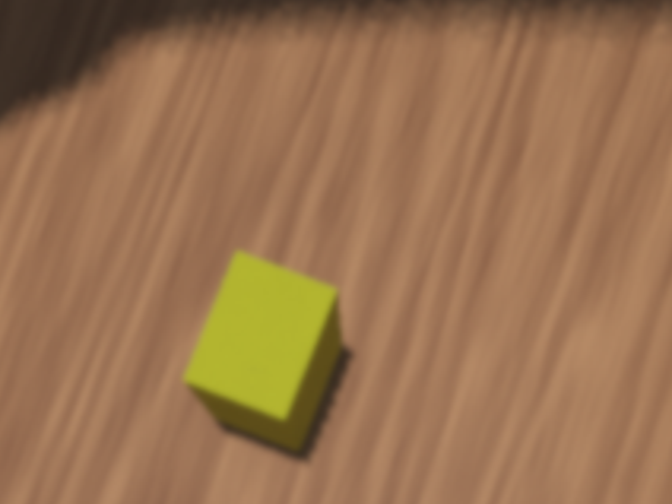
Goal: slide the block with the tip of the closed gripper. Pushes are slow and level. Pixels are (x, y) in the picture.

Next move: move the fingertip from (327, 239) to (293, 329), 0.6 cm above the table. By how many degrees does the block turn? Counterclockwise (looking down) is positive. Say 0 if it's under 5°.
0
